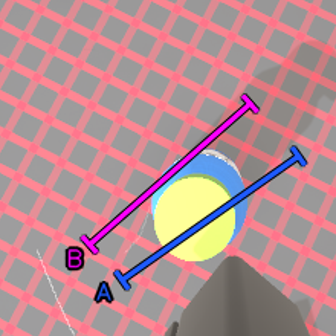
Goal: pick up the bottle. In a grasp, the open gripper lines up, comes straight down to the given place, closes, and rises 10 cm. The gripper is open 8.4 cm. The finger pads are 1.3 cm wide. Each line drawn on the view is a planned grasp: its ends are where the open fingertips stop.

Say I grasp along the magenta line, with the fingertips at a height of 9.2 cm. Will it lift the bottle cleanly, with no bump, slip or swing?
No
